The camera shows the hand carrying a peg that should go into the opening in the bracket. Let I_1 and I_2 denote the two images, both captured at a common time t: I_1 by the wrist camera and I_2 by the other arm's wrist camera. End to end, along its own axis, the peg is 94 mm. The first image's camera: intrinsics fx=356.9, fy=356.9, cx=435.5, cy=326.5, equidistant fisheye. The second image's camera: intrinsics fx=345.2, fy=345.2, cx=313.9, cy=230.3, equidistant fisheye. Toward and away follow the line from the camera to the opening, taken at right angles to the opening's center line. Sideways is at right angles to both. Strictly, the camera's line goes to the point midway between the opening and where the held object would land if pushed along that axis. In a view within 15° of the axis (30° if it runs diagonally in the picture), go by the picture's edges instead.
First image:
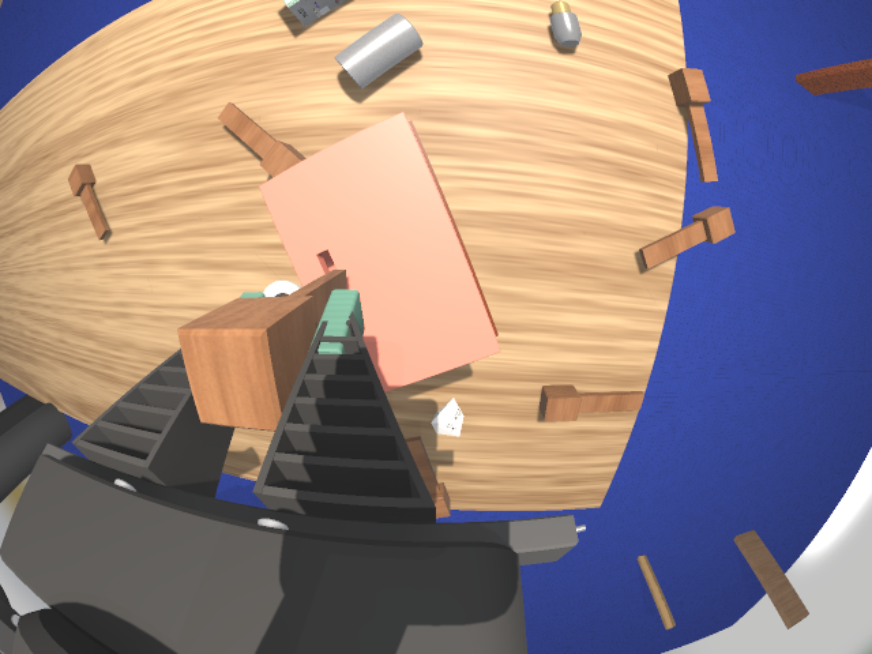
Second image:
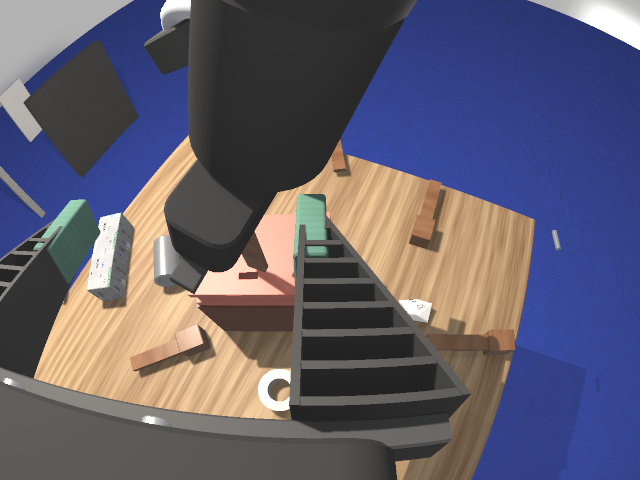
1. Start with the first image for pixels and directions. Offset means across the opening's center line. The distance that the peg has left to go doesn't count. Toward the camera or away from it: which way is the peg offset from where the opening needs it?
Toward

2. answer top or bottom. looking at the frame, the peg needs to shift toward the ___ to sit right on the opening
top

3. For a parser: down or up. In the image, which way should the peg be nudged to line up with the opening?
up

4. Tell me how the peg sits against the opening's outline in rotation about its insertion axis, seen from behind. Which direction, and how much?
Clockwise, 22 degrees

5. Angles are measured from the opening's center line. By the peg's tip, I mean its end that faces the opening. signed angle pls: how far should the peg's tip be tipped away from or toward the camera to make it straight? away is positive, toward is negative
-2°
